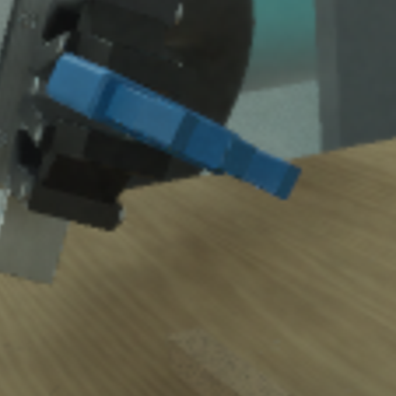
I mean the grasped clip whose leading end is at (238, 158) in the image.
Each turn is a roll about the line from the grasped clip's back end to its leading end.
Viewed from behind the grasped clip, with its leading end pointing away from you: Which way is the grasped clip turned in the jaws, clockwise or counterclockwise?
counterclockwise
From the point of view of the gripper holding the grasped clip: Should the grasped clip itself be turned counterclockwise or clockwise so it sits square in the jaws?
clockwise
